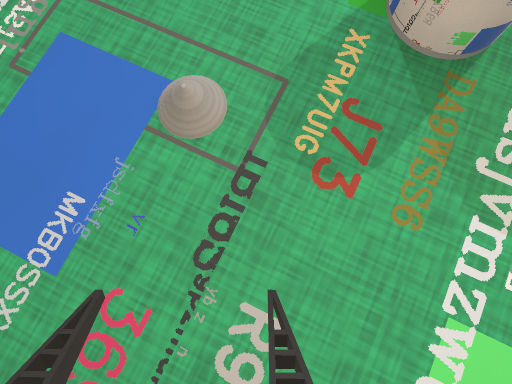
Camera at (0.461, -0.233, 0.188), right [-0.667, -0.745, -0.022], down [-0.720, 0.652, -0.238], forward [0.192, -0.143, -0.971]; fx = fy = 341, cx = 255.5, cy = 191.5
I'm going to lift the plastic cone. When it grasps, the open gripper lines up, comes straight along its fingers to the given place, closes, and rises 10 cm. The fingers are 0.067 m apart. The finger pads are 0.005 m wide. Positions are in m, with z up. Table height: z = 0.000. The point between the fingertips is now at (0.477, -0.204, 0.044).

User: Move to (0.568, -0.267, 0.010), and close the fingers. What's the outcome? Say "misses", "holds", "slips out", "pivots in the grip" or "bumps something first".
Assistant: slips out
